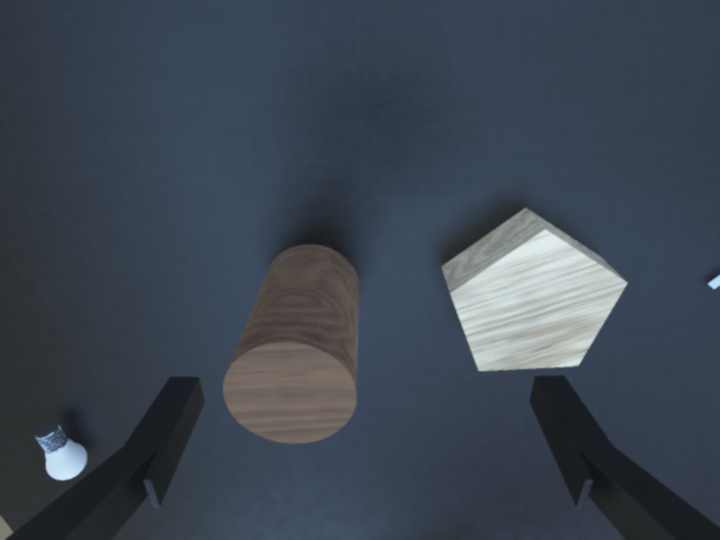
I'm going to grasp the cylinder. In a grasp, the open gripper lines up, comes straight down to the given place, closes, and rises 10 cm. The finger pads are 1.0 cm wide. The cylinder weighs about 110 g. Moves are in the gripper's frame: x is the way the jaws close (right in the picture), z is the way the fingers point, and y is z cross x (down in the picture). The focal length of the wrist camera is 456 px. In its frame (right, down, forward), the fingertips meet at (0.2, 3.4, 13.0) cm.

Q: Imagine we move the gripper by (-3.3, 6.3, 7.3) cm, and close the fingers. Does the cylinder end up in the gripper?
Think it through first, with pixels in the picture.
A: Open fingertips: (203, 383) and (394, 382)
Their height above the table: 4.9 cm
Way in: clear.
The fingers overlap it by 3.7 cm from their tips.
They meet a corner or a slope.
That's too steep for friction to hold.
Answer: No.
